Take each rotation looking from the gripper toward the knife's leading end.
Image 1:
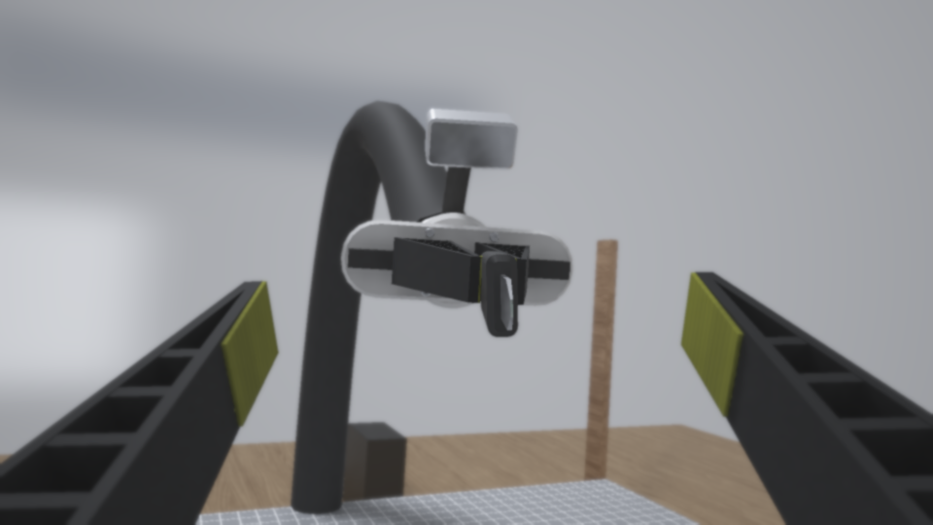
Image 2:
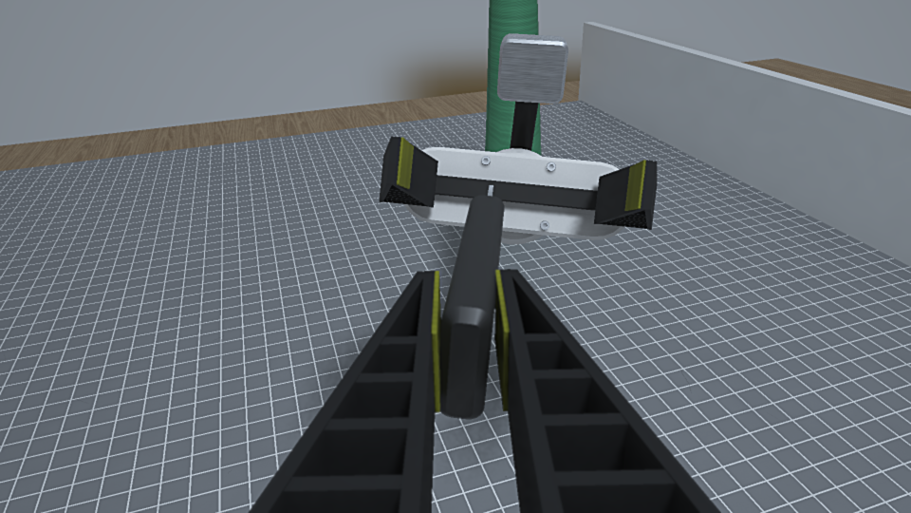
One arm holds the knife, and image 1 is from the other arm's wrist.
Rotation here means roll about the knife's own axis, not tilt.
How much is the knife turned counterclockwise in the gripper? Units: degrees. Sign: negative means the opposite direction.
-5
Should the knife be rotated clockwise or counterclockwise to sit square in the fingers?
counterclockwise
